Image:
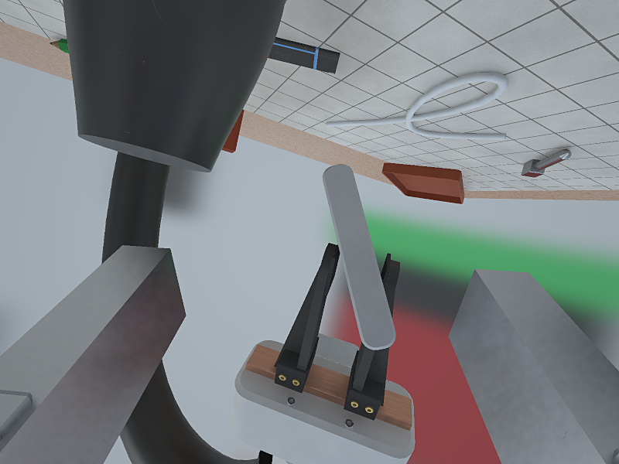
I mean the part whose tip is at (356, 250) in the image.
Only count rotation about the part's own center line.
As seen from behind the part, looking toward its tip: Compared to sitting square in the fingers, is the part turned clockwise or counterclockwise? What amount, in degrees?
29° clockwise
